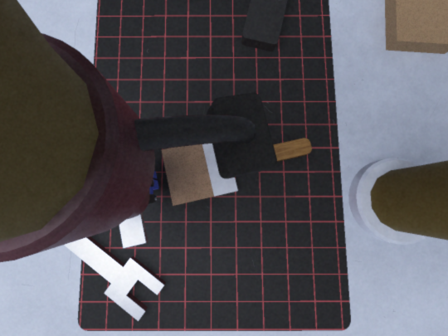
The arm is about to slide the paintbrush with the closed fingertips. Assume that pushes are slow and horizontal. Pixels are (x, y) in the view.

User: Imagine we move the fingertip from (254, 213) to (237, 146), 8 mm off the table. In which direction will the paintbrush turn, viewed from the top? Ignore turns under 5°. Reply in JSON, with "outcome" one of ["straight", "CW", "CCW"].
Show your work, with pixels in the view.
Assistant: In the view, it goes mostly up.
The center of mass is at (222, 165).
The push's line passes right of the center of mass.
Pushing up, right of the center of mass, turns it counterclockwise.
Answer: {"outcome": "CCW"}
